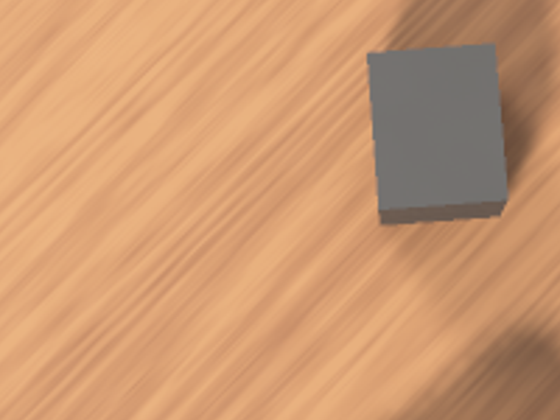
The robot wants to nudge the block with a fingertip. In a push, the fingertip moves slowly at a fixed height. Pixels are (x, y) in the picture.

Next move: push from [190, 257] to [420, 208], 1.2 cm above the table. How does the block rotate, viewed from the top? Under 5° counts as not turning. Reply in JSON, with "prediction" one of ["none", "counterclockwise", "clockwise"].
{"prediction": "counterclockwise"}
